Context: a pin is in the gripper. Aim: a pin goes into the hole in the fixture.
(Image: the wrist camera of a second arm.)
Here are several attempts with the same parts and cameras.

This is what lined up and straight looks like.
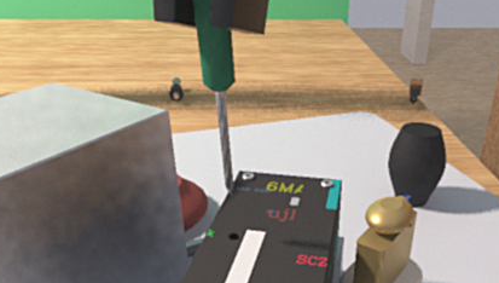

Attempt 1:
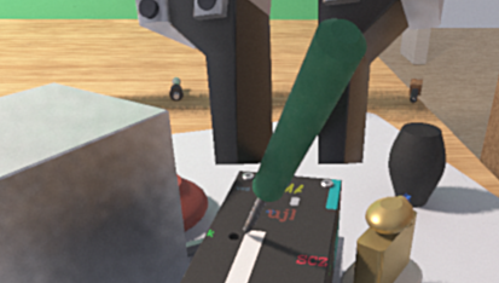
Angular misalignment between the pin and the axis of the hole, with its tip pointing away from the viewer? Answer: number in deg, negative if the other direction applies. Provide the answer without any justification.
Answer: 33

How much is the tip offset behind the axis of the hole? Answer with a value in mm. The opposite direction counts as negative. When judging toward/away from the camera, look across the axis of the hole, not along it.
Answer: 1

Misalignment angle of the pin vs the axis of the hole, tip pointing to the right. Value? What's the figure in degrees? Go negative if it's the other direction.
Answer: -10

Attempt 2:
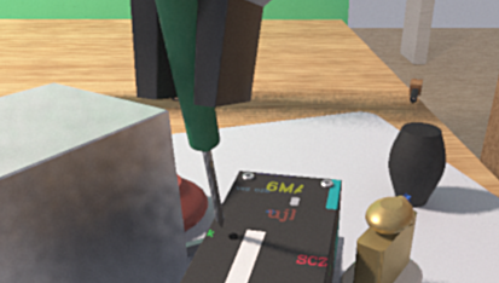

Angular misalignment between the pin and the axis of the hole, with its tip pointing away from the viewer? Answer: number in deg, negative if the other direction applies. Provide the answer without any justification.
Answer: 12

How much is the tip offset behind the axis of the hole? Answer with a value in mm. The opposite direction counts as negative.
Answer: 2

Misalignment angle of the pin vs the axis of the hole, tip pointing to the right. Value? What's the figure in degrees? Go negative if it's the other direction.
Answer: 3

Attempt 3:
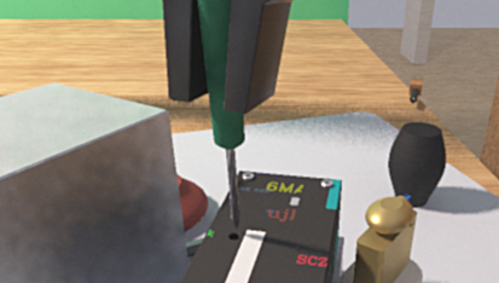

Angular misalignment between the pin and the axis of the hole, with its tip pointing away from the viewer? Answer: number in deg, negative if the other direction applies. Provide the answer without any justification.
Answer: 10

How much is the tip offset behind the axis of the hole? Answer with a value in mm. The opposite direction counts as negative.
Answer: 1

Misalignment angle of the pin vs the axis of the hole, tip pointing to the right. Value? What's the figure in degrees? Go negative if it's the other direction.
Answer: 0

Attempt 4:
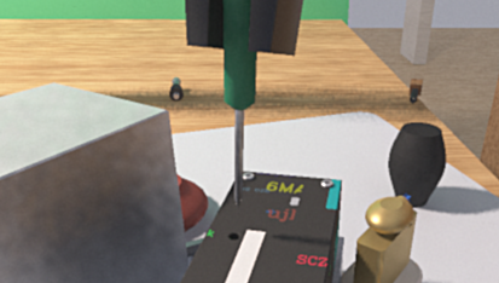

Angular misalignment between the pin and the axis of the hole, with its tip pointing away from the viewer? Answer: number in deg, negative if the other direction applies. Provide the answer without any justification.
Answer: 2

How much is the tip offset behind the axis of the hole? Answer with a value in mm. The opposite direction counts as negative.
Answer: 2

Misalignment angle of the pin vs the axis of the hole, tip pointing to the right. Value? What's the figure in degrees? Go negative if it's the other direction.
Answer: -5

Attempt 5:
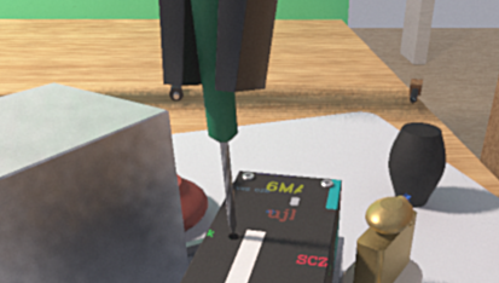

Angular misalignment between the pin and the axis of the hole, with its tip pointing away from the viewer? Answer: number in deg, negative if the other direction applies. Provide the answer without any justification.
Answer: 0

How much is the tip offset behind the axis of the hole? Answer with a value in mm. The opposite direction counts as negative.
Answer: 0

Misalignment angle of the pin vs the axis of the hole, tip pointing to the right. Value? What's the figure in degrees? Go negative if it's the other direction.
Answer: 0
